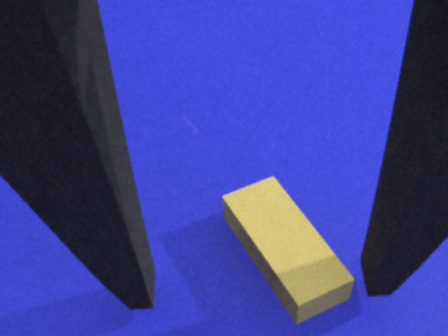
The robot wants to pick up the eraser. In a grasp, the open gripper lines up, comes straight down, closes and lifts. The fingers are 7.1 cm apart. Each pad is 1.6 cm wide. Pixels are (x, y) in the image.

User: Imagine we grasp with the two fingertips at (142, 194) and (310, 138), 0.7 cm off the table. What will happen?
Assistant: The fingers miss it, and close on air.
